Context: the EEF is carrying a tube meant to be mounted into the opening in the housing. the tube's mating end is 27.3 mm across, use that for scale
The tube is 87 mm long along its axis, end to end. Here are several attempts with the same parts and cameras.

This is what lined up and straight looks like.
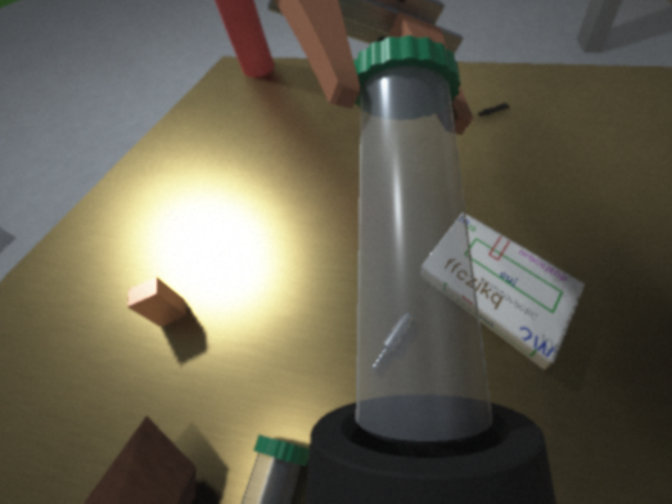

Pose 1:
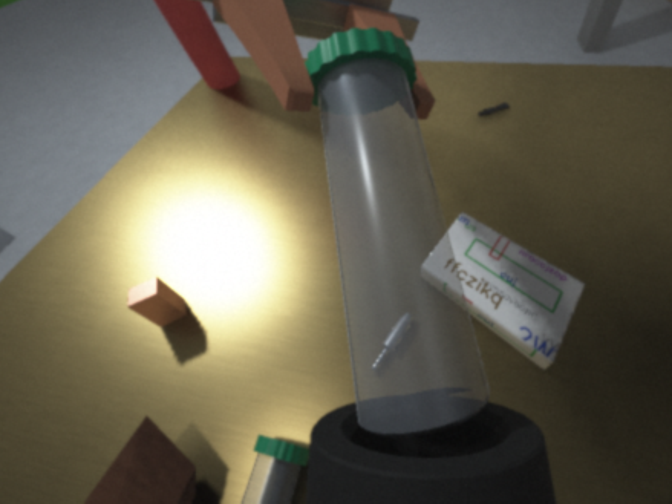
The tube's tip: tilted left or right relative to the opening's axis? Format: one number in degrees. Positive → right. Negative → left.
10
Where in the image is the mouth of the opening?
[423, 422]

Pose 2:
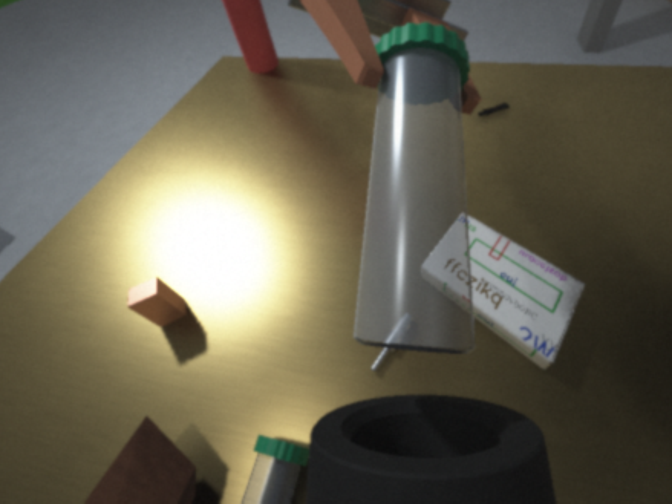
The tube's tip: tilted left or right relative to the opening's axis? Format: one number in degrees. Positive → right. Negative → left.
-5
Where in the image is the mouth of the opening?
[423, 422]

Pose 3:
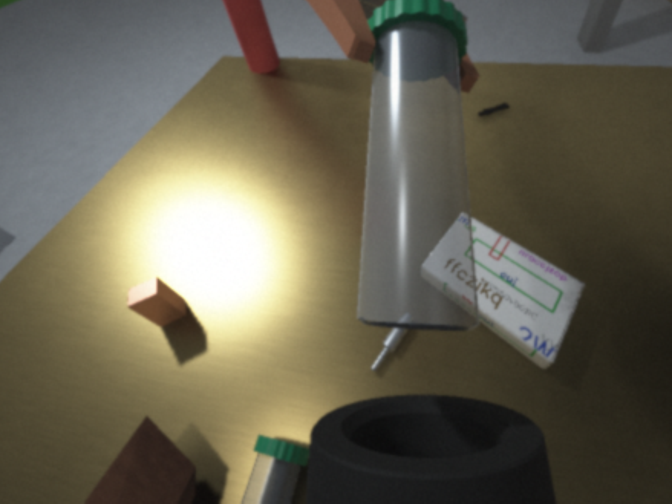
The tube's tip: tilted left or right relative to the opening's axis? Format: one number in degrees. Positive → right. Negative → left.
-3
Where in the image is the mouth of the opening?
[423, 422]

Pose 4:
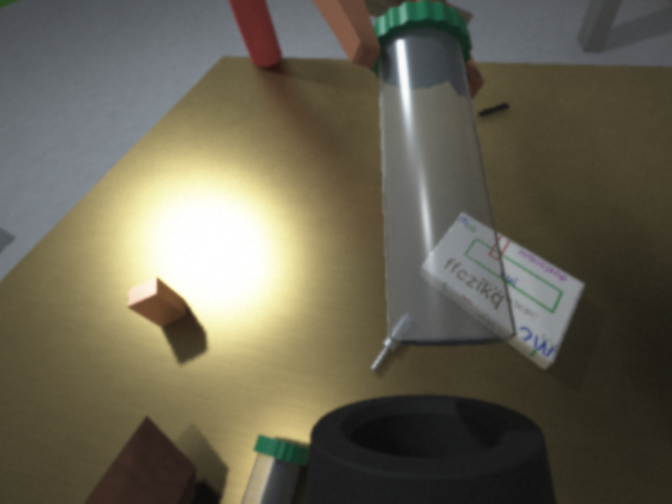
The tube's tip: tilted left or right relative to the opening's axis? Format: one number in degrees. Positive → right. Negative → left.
1
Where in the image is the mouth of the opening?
[423, 422]

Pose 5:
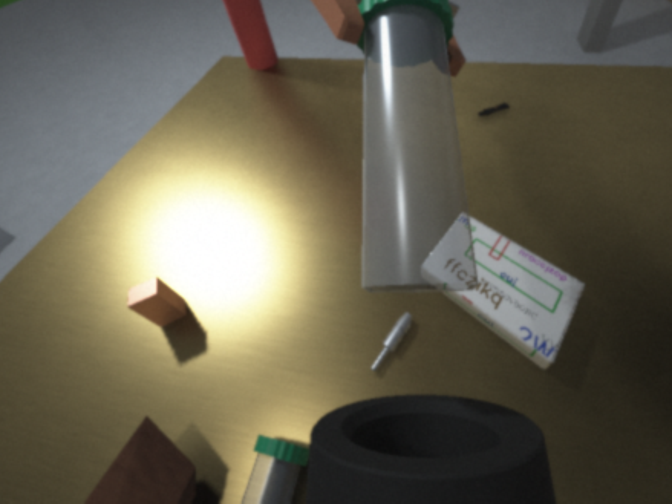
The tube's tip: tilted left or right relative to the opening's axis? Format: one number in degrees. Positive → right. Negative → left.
0
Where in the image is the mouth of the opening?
[423, 422]

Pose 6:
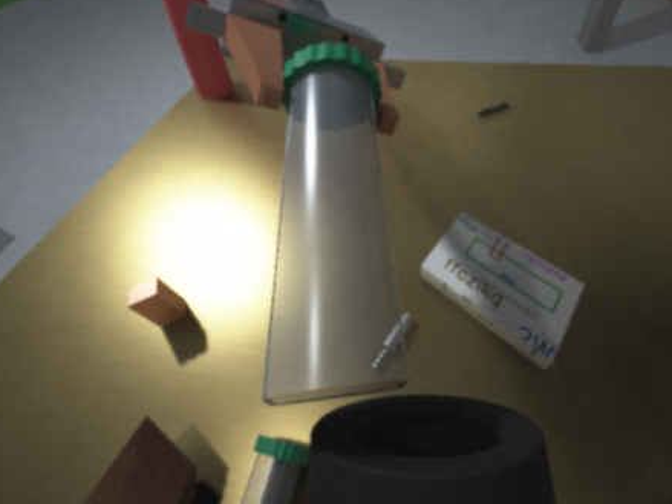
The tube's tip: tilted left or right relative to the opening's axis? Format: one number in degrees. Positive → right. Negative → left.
5
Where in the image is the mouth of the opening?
[423, 422]

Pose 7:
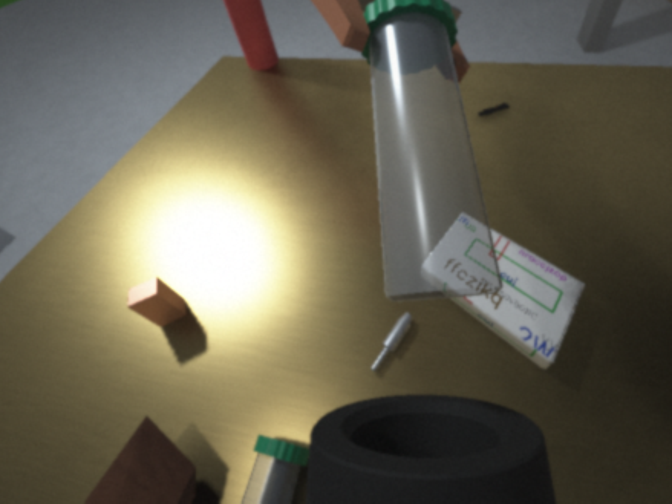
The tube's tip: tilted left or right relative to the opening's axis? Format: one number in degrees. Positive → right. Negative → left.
3
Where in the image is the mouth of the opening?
[423, 422]
